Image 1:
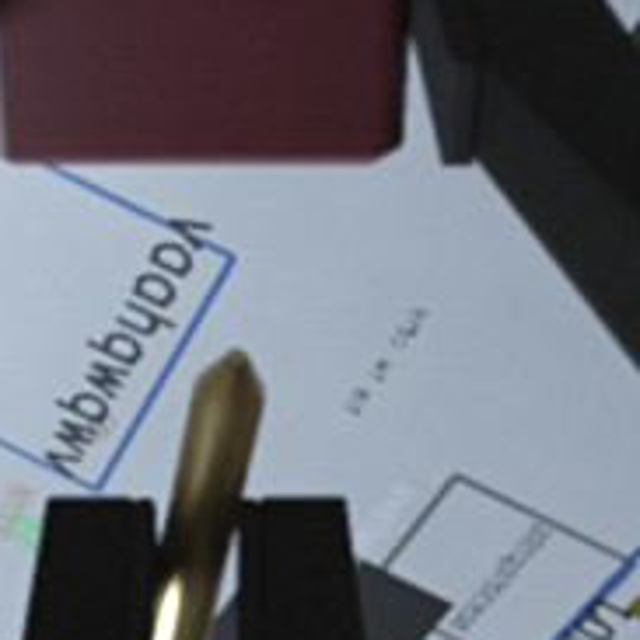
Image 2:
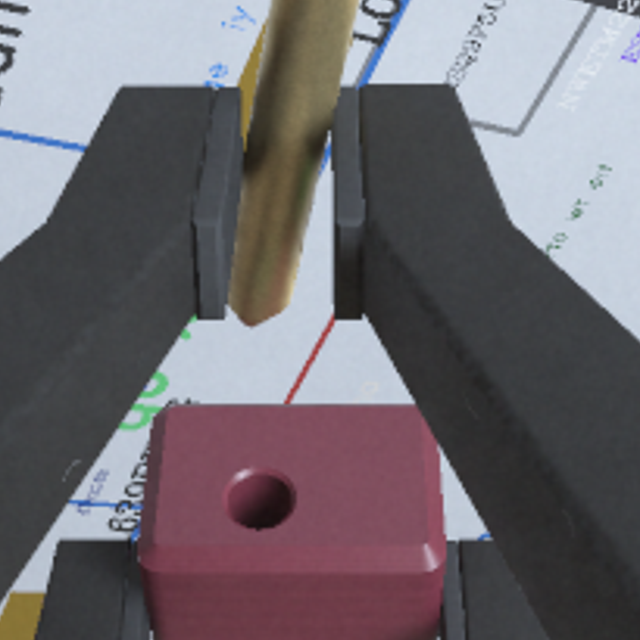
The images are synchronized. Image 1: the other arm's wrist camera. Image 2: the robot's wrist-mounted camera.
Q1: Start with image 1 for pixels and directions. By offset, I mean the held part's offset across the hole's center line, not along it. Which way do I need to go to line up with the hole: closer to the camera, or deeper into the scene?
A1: Closer to the camera.

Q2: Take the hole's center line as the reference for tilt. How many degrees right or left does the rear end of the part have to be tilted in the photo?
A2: 10° right.

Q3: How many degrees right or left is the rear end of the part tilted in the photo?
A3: 10° left.

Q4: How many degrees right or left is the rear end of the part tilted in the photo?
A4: 10° left.
